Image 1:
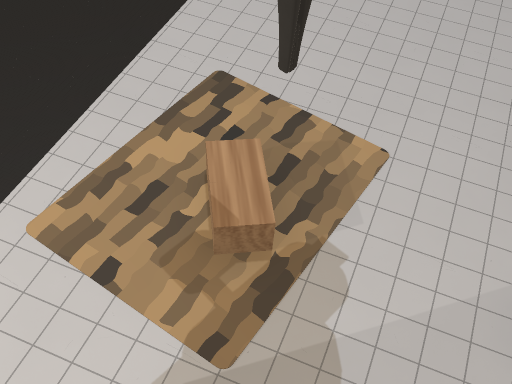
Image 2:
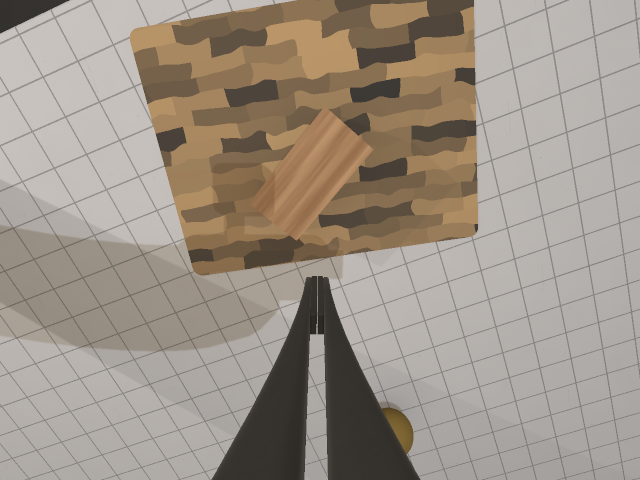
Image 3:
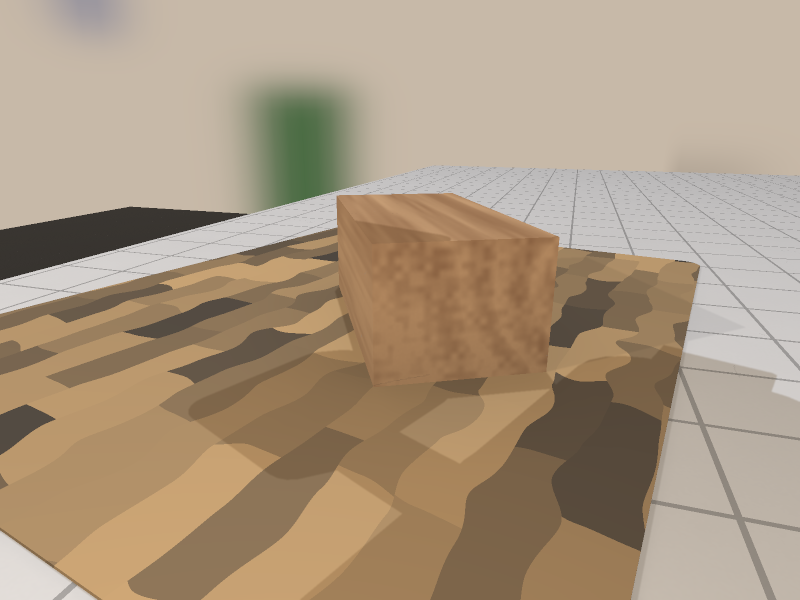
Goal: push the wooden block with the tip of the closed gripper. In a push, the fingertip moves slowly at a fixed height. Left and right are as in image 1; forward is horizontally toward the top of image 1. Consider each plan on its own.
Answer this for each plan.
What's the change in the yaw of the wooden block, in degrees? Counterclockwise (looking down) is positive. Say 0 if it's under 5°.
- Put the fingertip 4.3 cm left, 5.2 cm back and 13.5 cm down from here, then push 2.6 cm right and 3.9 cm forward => 14
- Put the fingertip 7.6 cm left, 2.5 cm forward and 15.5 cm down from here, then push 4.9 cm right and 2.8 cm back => 29
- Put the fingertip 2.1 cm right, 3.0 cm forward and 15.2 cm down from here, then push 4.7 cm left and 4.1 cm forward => 18
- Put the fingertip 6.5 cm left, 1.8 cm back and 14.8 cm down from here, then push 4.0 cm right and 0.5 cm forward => 25
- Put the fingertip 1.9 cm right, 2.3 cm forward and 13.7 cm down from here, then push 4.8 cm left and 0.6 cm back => 0
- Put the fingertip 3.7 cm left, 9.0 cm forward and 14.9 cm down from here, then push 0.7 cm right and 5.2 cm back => 0
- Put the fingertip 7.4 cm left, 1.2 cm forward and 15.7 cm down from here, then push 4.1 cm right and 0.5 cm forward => 0
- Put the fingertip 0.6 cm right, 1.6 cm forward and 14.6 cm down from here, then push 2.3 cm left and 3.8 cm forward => 14
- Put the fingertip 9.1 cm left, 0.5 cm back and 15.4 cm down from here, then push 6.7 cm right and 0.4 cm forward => 30
